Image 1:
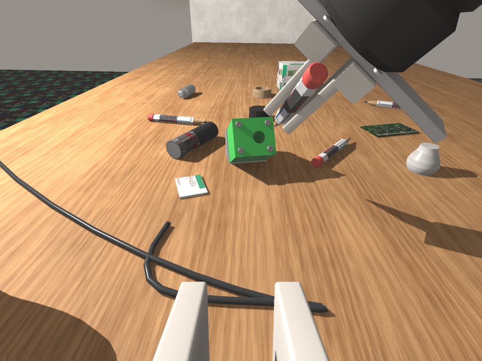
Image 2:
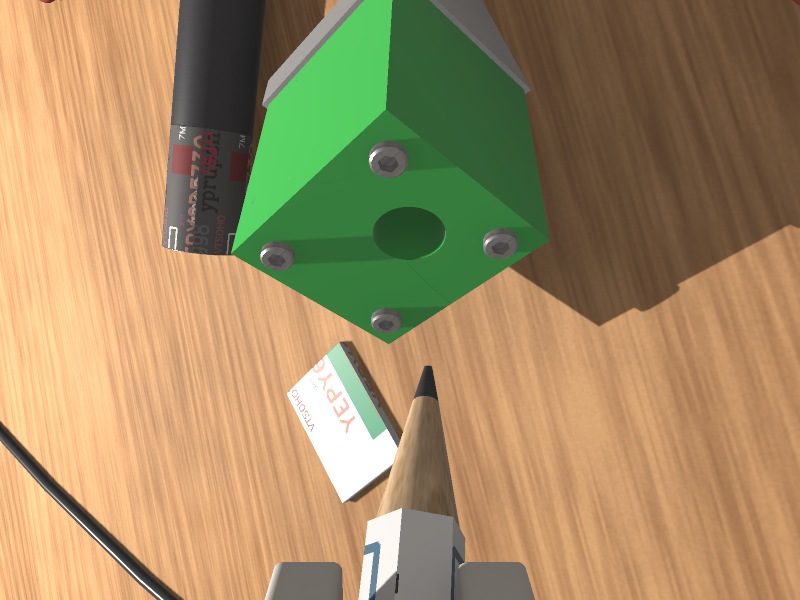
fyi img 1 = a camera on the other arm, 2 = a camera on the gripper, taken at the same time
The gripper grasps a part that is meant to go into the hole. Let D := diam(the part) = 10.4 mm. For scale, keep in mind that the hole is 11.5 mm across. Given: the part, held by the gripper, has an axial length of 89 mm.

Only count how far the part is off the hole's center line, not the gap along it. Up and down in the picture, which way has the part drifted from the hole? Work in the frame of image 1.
Up
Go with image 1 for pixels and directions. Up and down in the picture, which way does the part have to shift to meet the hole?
Down
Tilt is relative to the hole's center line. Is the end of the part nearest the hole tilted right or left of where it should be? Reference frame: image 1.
right
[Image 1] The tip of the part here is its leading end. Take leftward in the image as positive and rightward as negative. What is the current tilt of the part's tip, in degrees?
-3°
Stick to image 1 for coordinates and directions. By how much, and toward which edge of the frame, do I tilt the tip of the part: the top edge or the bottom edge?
2° toward the top edge
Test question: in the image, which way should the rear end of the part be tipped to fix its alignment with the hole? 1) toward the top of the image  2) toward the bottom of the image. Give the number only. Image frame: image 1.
2
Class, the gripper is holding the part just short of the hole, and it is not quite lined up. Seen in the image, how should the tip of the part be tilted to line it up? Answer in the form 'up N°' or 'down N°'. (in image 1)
up 2°
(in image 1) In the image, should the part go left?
Yes
